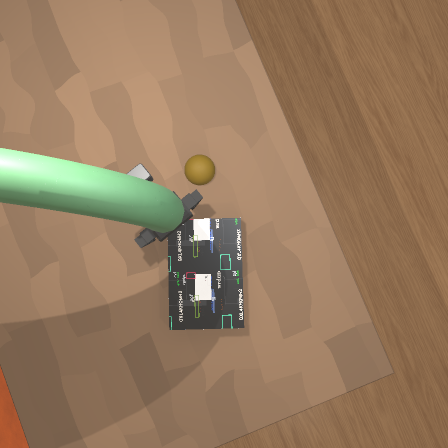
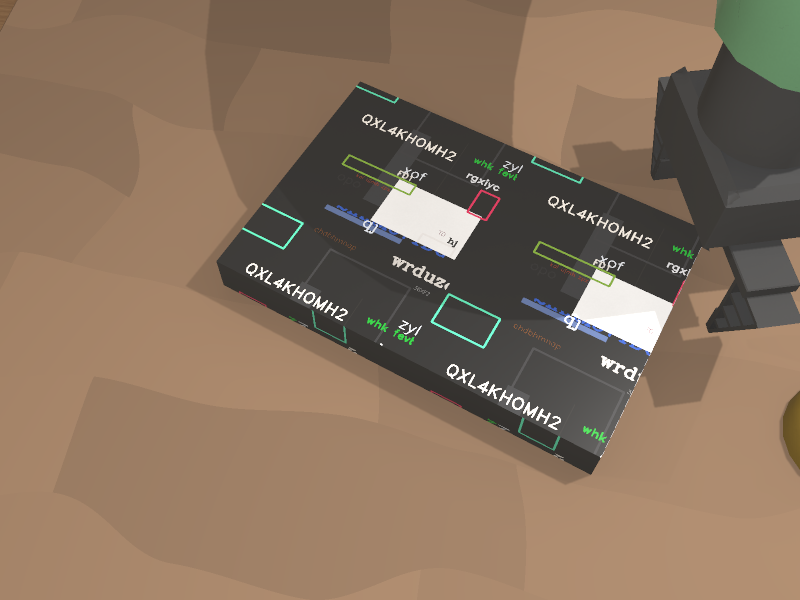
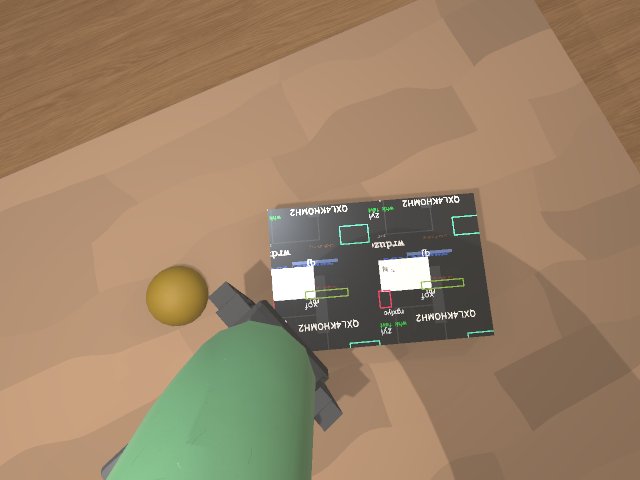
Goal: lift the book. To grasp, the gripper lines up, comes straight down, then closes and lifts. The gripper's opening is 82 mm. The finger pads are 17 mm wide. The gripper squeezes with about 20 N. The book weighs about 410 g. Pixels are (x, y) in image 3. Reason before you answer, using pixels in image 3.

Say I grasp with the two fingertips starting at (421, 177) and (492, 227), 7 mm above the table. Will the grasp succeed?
Way in: clear.
The fingers overlap it by 14 mm from their tips.
They meet a corner or a slope.
That's too steep for friction to hold.
Answer: No.
